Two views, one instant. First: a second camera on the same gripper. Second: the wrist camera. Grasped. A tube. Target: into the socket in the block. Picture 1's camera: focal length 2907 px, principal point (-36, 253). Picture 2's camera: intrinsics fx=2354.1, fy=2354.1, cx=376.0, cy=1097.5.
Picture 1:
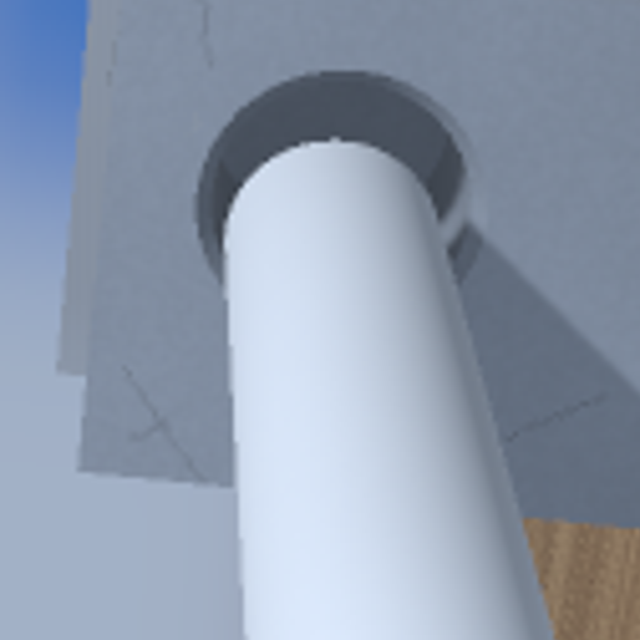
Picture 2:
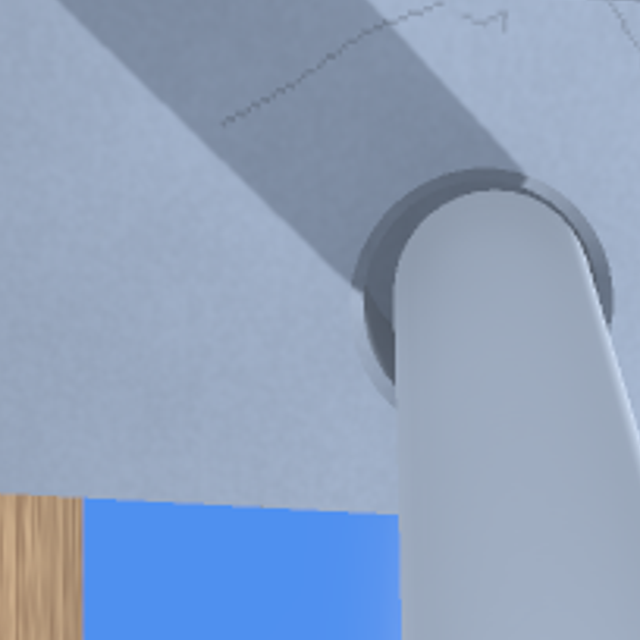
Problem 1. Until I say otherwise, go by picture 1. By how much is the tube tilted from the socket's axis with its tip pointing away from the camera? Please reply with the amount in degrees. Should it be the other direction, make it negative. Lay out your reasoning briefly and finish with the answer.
If it were straight, the tube would be seen about 20° from end-on
It's seen about 19° from end-on
Its rear end leans 20 - 19 = 1° nearer to the camera, so its tip points further from the camera
Final answer: 1
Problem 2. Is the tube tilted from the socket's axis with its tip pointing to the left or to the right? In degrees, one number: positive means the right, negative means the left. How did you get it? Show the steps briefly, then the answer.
Tip at (331, 243)
50 mm back along its center line: (383, 559)
If it were straight, that would be at (363, 581)
The difference has a component of 22.1 px to the right
At about 20.1 px/mm, that's 22.1 / 20.1 = 1.1 mm
Its rear end leans asin(1.1 / 50) = 1° that way, so its tip points to the left
Final answer: -1
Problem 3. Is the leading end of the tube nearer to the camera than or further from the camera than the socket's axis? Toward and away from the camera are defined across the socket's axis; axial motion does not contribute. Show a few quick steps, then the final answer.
Picture 1: tip at (331, 243), socket at (341, 209)
Picture 2: tip at (492, 293), socket at (481, 307)
Let g be the gap along the axis, d the offset away from picture 1's camera, and s the offset to the right in picture 1
s ≈ -0.8 mm
In picture 1 it looks 2.2 mm out along the axis: 0.33 g + 0.94 d + 0.01 s = 2.2
In picture 2 it looks -0.8 mm out along the axis: 0.24 g - 0.97 d - 0.11 s = -0.8
Solving: g = 2.4 mm, d = 1.5 mm
Final answer: further
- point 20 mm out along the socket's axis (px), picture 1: (352, 317)
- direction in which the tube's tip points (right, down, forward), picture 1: [0.07, -0.32, 0.94]
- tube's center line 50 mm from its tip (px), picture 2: (529, 532)
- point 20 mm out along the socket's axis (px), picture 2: (498, 380)
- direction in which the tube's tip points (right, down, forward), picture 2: [0.00, -0.55, 0.84]
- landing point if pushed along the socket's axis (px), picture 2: (490, 285)
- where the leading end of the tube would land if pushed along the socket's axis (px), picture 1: (330, 231)
